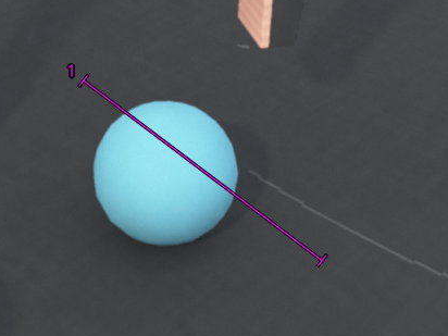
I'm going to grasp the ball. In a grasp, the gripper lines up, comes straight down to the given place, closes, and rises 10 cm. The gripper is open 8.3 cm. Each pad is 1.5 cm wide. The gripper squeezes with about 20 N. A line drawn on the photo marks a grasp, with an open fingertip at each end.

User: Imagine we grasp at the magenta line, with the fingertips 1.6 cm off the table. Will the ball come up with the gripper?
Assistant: Yes
